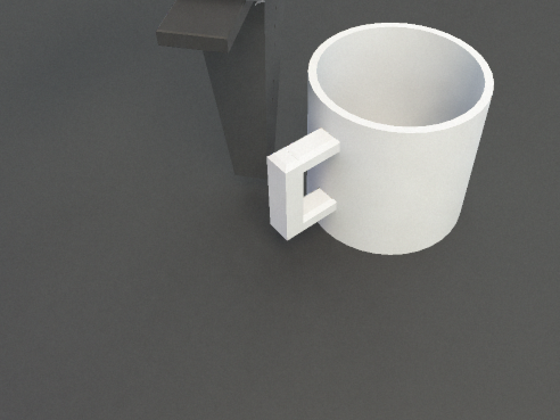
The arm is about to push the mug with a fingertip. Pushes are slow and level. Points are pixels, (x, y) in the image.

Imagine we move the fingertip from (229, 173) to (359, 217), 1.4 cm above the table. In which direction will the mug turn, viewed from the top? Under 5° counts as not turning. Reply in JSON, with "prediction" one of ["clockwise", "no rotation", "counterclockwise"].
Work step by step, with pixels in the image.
In the image, it goes mostly right.
The center of mass is at (380, 153). Projected to the push's height, it's at (377, 180).
The push's line passes below the center of mass.
Pushing right, below the center of mass, turns it counterclockwise.
Answer: {"prediction": "counterclockwise"}
